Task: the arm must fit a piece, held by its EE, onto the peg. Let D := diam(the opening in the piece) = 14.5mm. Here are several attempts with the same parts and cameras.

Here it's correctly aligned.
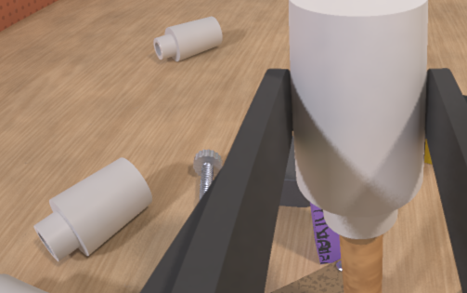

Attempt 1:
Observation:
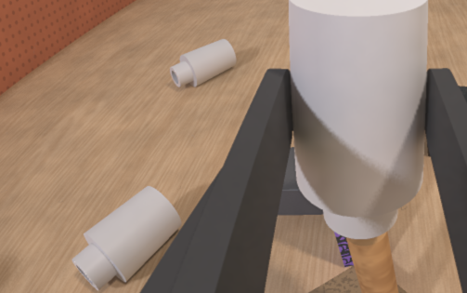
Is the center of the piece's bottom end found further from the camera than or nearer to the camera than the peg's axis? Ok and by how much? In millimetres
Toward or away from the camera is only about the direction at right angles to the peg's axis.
nearer, 5 mm
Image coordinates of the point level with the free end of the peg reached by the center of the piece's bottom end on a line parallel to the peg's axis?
[367, 241]

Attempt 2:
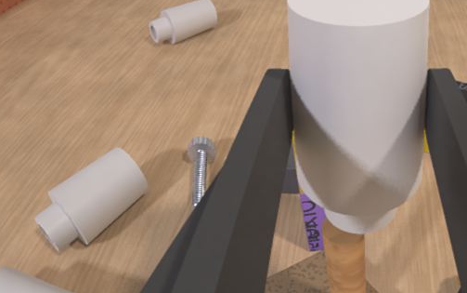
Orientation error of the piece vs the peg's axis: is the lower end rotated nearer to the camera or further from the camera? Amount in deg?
0°
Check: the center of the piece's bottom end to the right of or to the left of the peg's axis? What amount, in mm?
right, 6 mm
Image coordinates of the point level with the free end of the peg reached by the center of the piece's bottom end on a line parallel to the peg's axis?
[361, 227]

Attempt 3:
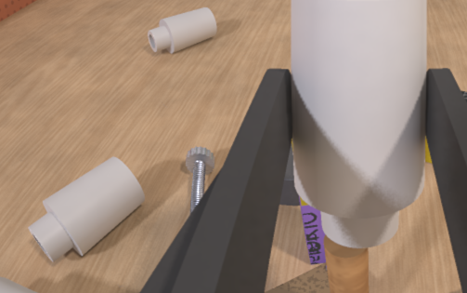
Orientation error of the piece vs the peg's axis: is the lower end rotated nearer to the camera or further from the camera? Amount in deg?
nearer, 10°
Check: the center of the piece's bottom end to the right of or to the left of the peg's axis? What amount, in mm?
right, 5 mm
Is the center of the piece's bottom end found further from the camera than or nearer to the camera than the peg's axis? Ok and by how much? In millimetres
nearer, 2 mm
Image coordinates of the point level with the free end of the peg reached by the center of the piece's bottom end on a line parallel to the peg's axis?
[360, 245]

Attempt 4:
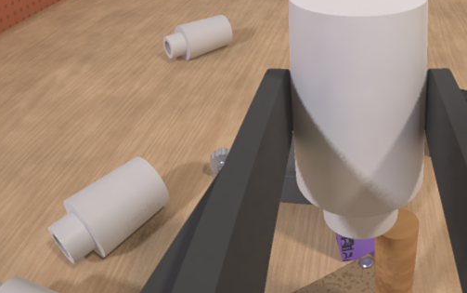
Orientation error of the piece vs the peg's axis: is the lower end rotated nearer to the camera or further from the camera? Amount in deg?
0°
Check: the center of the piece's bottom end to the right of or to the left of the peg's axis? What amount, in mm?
left, 11 mm
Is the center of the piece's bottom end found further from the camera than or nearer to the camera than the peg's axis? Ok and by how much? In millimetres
nearer, 1 mm
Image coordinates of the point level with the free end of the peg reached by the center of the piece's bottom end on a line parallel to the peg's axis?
[360, 225]

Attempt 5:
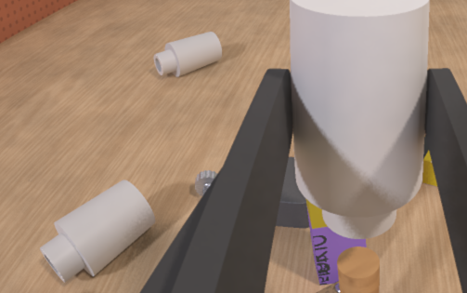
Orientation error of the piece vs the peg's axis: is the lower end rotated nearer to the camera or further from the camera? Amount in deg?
0°
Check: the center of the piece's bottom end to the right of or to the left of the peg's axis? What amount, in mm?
right, 1 mm
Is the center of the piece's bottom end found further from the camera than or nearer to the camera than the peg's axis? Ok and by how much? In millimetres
further, 3 mm
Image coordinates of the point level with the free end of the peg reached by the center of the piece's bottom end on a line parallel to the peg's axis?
[360, 254]

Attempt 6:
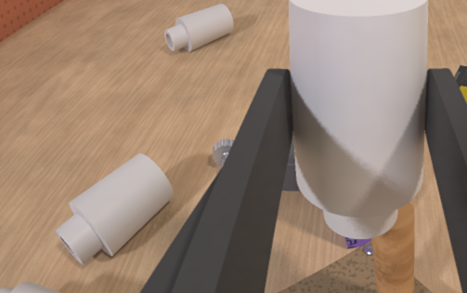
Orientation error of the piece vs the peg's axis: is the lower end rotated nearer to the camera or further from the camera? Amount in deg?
nearer, 3°
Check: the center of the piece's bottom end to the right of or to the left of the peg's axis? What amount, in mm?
left, 10 mm
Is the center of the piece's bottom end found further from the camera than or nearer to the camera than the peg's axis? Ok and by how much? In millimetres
0 mm
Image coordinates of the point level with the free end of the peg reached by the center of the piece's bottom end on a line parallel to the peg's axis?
[360, 214]
